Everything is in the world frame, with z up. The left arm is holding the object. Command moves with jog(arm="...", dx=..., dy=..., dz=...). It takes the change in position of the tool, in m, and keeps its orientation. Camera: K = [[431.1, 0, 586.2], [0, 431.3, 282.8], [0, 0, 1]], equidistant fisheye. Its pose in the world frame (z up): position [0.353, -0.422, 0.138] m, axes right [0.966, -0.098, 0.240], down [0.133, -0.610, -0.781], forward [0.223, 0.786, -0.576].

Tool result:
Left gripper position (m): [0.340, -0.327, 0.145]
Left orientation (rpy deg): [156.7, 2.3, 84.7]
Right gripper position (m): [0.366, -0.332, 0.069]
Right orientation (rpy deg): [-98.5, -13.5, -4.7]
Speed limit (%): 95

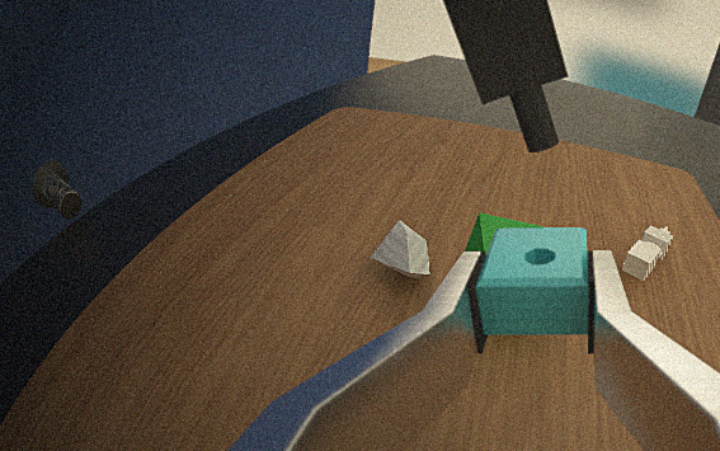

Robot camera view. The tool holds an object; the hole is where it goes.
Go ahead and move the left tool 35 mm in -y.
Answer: jog(arm="left", dx=0.000, dy=-0.035, dz=0.000)
